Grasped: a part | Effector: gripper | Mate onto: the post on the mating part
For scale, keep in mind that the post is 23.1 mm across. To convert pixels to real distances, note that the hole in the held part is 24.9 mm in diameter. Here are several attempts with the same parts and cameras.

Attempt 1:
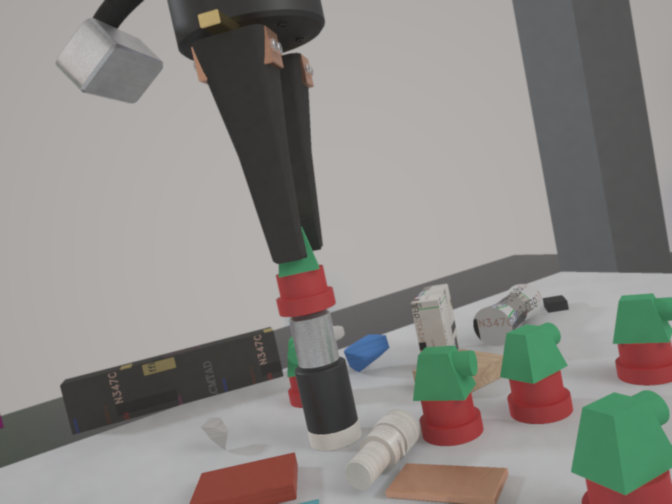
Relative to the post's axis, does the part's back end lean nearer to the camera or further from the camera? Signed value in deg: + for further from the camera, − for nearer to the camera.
0
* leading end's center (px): x=307, y=309
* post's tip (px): x=308, y=312
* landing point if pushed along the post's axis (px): x=308, y=312

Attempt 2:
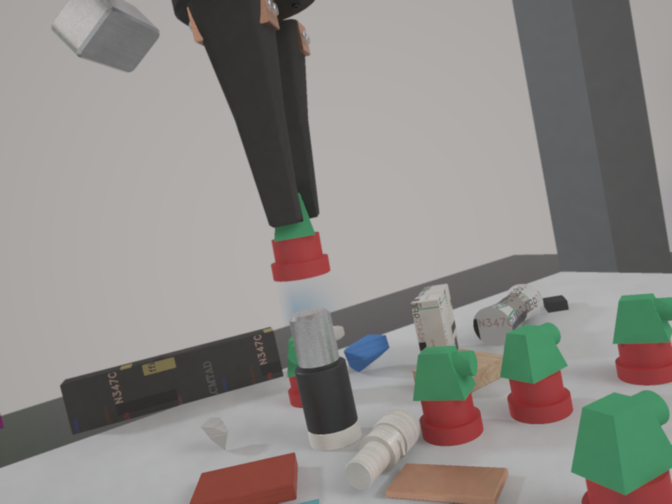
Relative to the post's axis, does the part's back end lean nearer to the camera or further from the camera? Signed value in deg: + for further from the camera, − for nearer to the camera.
-1
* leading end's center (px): x=302, y=275
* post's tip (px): x=308, y=312
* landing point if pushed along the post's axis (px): x=309, y=311

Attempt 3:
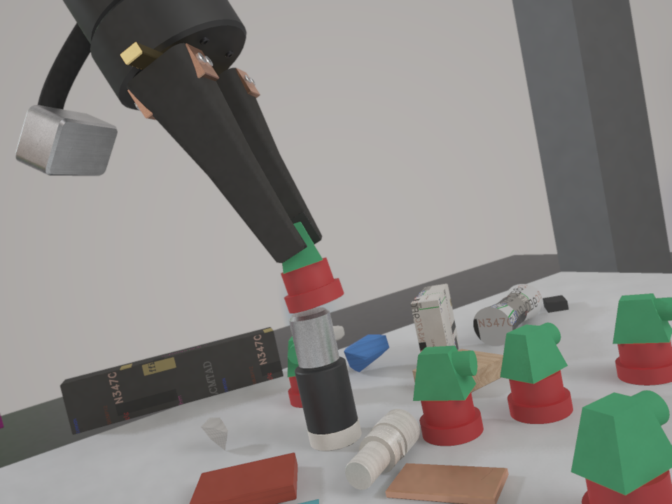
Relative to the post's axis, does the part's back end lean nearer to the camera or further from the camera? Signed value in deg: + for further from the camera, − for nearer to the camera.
3
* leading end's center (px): x=316, y=303
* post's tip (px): x=308, y=312
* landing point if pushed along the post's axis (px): x=318, y=310

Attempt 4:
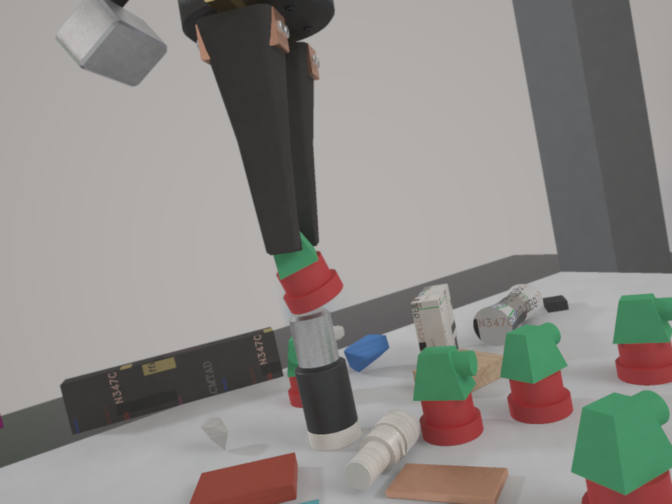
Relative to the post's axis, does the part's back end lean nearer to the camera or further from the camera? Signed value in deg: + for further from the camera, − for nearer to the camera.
-9
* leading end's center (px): x=317, y=298
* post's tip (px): x=308, y=312
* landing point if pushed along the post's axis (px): x=320, y=311

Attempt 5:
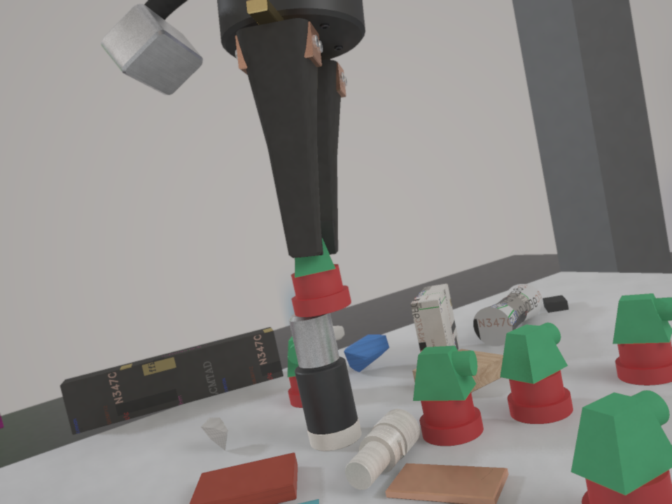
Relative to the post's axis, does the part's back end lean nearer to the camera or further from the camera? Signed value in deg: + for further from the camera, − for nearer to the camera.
-1
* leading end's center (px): x=323, y=308
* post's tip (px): x=308, y=312
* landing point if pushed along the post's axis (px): x=323, y=309
